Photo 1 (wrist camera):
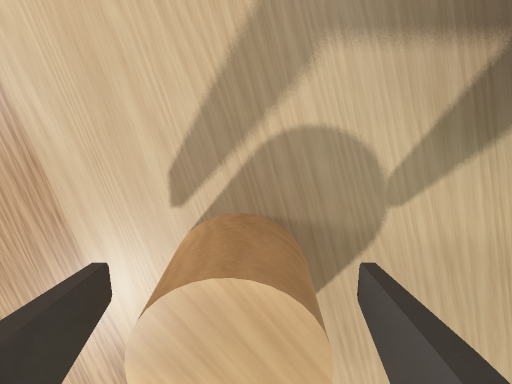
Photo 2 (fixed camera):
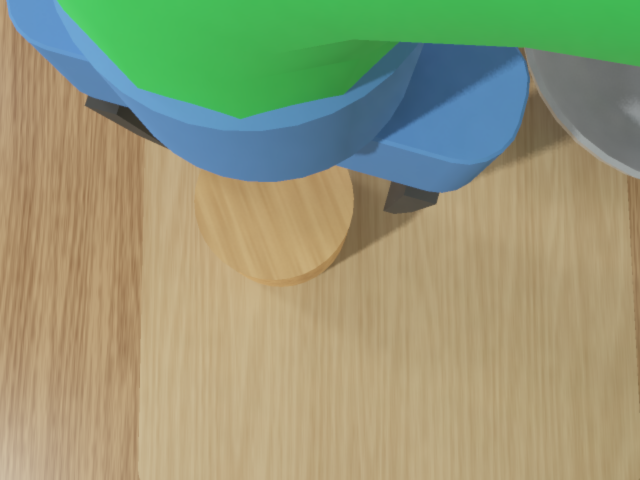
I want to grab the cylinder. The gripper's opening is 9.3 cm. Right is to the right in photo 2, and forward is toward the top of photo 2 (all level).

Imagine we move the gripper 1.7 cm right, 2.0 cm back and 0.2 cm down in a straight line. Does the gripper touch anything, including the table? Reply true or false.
true
